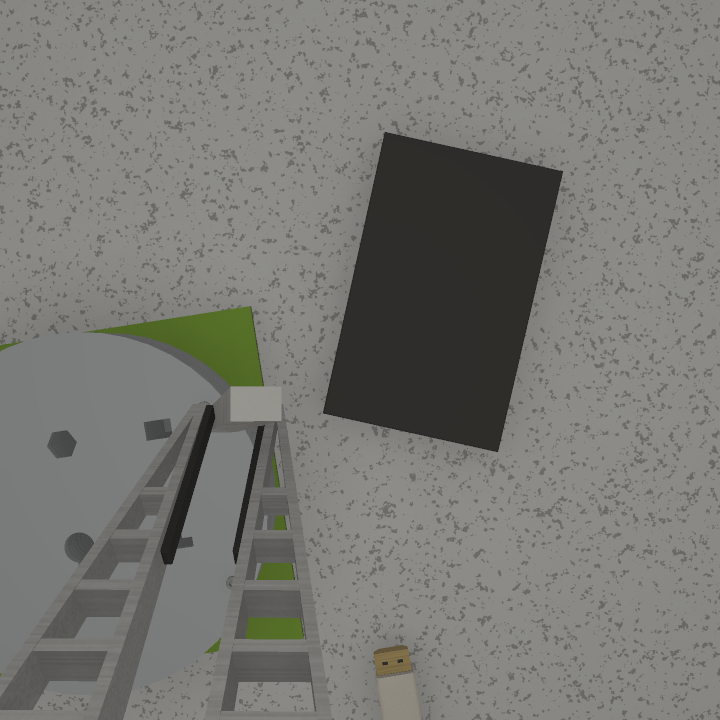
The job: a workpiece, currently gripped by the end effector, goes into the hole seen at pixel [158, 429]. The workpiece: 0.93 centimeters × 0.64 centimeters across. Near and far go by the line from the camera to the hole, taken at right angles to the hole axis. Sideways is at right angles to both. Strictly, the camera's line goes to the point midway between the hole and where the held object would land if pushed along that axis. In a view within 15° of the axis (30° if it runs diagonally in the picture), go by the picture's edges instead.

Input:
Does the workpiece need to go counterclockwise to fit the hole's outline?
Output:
Yes
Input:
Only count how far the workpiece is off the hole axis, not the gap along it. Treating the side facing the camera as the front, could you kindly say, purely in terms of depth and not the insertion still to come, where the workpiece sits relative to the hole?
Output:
In front of it
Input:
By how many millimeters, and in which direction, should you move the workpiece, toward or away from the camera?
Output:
31 mm away from the camera
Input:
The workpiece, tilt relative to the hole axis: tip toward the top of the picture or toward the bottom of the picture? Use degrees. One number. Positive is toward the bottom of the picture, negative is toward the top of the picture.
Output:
+1
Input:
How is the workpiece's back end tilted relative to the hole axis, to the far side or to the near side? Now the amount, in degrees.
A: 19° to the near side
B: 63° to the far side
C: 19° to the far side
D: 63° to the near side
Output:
A
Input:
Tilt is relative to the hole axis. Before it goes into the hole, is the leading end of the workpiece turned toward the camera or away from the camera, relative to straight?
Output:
away
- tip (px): x=220, y=421
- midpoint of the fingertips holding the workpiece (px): x=238, y=410
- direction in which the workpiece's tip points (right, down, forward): [-0.28, 0.12, 0.95]
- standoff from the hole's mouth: 37 mm
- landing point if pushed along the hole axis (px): x=243, y=409
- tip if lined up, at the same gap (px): x=120, y=446
